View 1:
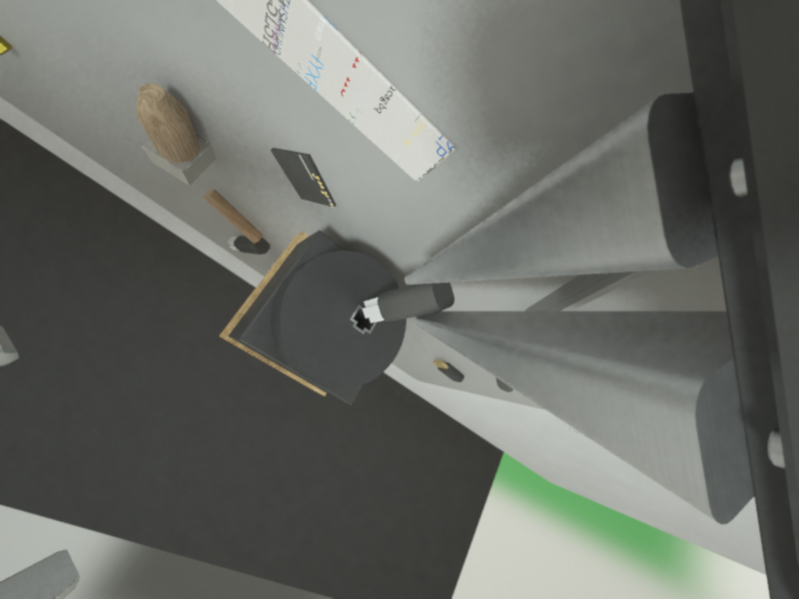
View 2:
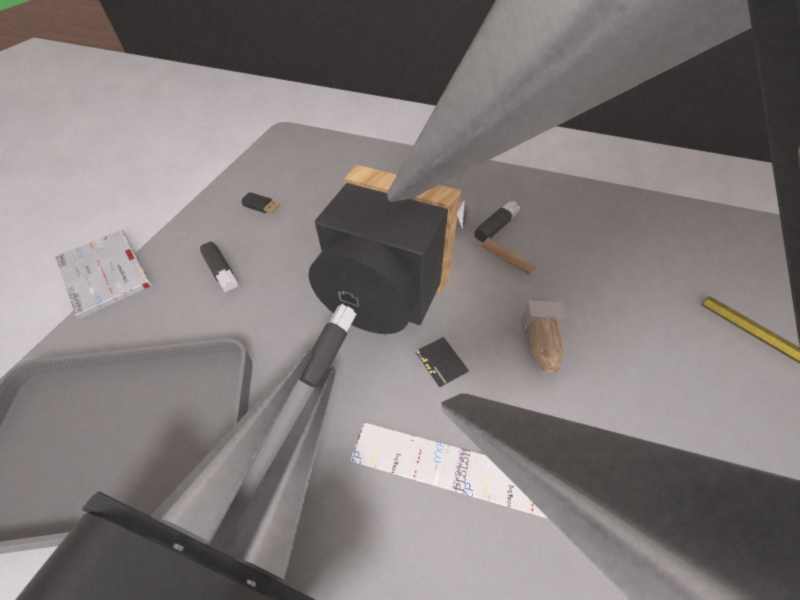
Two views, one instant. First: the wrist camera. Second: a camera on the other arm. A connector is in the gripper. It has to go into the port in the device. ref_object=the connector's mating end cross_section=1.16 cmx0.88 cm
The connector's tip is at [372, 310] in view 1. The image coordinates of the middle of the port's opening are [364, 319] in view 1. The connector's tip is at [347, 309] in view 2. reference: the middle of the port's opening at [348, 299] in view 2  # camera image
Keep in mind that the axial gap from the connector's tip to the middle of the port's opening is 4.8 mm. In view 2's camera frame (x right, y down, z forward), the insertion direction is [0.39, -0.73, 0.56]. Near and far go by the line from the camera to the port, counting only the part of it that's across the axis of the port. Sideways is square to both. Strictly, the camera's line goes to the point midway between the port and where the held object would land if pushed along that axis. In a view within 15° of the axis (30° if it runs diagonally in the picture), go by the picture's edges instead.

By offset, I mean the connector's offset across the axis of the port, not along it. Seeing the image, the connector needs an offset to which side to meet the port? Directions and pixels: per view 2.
The left

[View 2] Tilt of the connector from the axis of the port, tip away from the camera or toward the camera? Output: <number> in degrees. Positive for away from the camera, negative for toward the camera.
-7

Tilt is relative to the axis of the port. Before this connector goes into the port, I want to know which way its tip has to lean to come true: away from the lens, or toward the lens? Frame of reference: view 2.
Away from the lens

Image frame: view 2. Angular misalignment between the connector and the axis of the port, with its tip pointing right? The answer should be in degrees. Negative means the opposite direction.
-3

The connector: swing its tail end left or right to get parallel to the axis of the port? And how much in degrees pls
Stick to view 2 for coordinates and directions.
left, 3°

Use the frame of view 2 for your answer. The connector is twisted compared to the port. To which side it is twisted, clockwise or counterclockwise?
Clockwise

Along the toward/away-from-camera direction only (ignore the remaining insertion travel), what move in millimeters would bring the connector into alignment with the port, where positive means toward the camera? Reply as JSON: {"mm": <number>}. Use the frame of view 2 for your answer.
{"mm": 4.2}

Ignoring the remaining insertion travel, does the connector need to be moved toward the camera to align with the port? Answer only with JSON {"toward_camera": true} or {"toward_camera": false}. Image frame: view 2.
{"toward_camera": true}

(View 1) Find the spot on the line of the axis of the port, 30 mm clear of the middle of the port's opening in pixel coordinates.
[394, 319]

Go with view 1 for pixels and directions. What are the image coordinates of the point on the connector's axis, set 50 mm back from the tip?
[437, 294]

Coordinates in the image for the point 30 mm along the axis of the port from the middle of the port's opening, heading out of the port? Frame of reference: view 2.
[325, 334]

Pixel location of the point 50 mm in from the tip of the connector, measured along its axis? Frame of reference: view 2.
[310, 377]

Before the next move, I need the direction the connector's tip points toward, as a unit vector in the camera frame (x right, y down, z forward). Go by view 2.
[0.39, -0.80, 0.45]

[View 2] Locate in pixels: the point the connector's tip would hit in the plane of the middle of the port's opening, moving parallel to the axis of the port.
[350, 304]

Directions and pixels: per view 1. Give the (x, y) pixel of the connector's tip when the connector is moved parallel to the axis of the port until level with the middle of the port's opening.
[367, 310]

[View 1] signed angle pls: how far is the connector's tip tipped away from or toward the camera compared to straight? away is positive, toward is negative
-4°
